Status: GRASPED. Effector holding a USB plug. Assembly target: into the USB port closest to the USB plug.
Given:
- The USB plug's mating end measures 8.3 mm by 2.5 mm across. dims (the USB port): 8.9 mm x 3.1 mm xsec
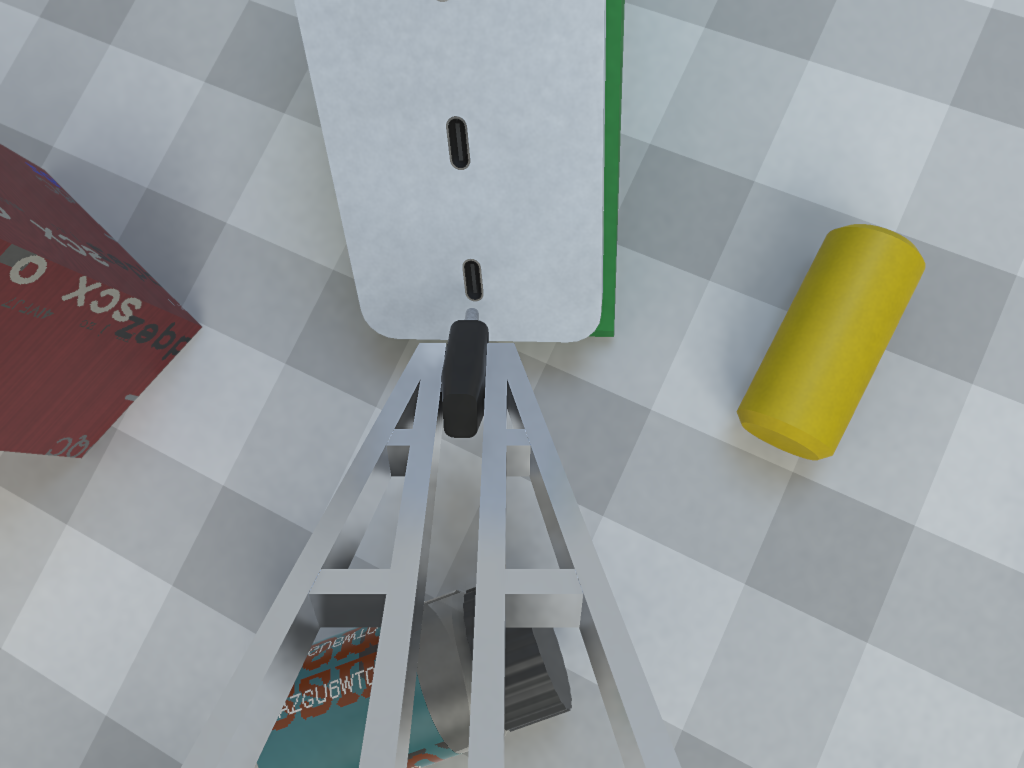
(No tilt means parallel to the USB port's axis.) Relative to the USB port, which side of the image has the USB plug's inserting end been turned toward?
Left
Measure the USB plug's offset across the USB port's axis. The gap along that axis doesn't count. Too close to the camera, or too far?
Too far.
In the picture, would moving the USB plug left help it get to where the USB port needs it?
Yes
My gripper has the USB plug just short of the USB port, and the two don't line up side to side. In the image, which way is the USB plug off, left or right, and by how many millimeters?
Right, 3.1 mm
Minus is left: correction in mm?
-3.1 mm
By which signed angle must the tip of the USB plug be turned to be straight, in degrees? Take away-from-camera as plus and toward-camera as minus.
-5.1°
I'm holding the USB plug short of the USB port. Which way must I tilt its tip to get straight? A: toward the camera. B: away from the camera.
A
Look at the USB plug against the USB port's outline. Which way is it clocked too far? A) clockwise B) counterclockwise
A
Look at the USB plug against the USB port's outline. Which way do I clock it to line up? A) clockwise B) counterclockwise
B
